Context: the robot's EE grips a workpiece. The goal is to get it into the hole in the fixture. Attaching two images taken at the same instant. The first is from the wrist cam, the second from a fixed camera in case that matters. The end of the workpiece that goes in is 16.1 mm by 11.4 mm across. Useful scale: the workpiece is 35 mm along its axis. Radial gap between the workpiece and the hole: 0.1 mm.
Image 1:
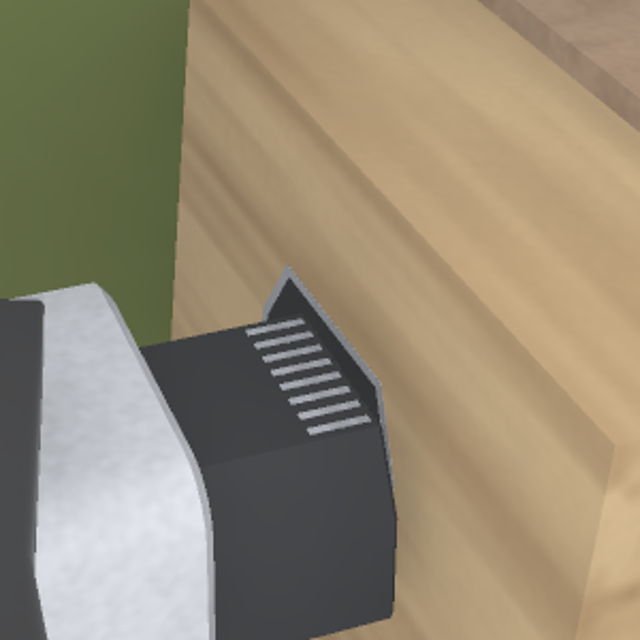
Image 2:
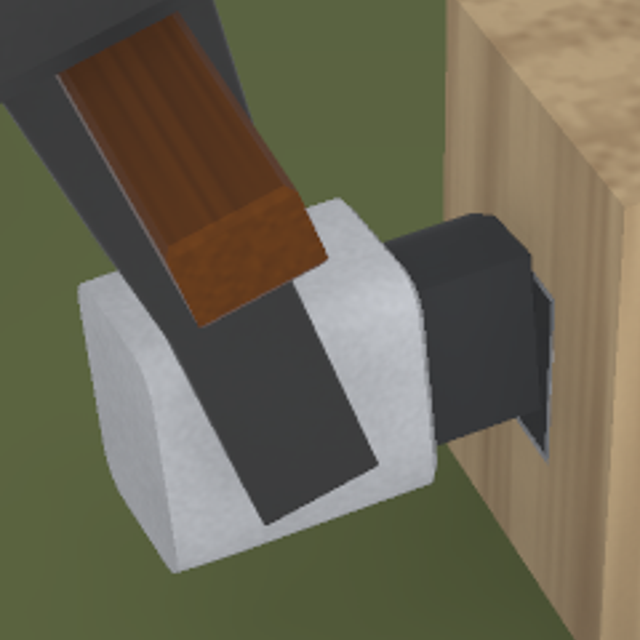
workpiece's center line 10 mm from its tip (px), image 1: x=176, y=485
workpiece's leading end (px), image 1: x=341, y=446
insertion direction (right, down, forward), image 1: [0.92, -0.14, 0.37]
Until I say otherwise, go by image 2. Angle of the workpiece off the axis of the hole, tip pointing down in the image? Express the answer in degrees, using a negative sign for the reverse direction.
-5.4
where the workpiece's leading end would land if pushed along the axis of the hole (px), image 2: x=518, y=295
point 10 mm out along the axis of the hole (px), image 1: x=168, y=443
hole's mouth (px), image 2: x=521, y=341
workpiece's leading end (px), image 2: x=507, y=298
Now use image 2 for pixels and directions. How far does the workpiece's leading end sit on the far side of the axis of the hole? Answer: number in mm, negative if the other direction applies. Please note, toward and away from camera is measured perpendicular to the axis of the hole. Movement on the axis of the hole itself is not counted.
-2.2
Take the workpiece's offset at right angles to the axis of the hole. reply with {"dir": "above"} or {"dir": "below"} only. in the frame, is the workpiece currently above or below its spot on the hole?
{"dir": "above"}
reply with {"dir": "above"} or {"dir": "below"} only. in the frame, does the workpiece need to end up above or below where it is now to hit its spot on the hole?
{"dir": "below"}
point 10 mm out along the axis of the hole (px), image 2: x=413, y=367
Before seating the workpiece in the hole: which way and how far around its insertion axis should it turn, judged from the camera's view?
clockwise 2.9°
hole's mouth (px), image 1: x=322, y=407
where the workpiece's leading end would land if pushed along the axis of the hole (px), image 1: x=357, y=443
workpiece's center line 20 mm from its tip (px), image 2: x=294, y=371
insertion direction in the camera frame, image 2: [0.93, -0.21, 0.31]
